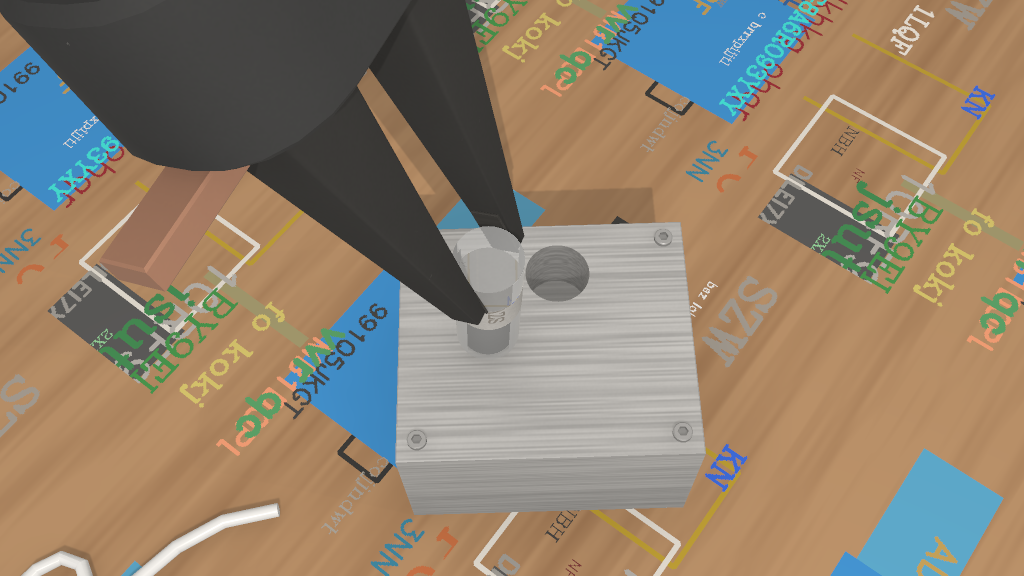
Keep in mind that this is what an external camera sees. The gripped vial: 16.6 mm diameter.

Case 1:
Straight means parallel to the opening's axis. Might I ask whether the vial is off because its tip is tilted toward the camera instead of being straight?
No
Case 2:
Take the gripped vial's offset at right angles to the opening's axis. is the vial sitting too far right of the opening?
no
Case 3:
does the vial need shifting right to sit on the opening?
yes
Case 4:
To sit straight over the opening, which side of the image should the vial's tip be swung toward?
Right
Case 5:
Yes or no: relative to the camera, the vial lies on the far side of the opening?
No
